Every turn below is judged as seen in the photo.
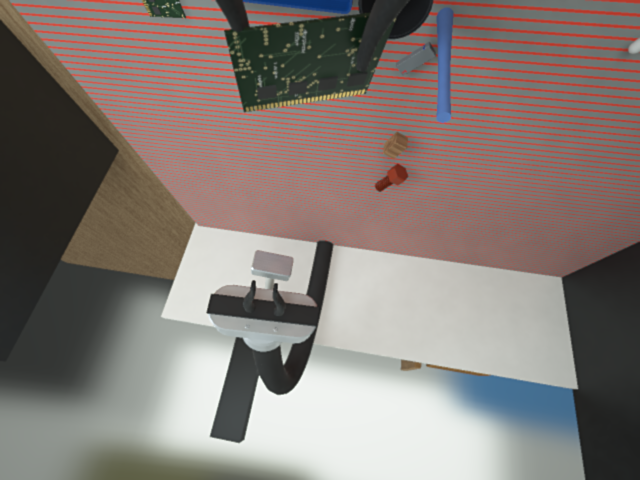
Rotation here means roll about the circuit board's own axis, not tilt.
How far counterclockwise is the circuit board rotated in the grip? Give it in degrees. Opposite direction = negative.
15
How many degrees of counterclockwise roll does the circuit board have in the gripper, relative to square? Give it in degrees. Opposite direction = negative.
15
